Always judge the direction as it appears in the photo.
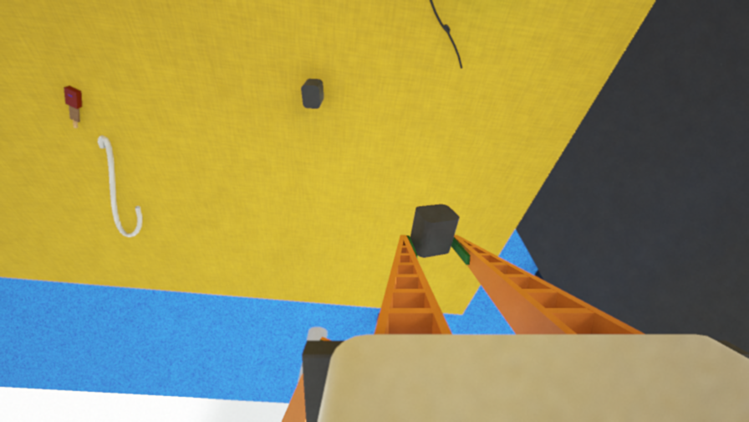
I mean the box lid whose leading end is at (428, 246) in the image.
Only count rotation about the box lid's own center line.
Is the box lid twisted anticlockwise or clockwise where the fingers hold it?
anticlockwise
